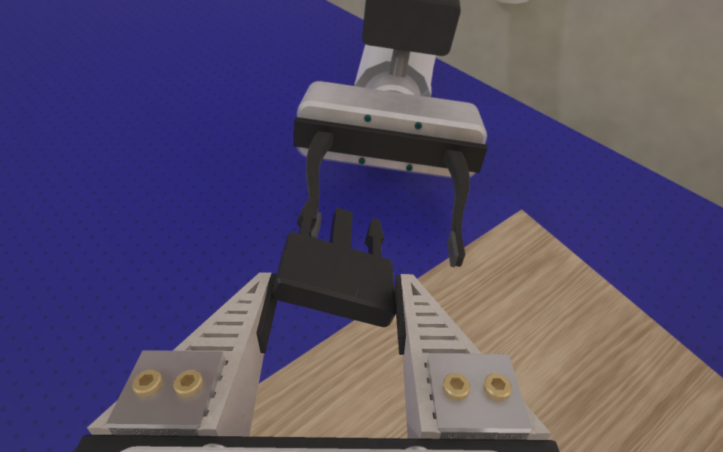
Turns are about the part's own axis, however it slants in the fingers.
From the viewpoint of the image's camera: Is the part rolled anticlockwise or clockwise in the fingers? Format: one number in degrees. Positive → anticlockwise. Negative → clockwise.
-18.8

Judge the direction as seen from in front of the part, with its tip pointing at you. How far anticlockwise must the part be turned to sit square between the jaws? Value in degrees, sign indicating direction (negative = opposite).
-18.8
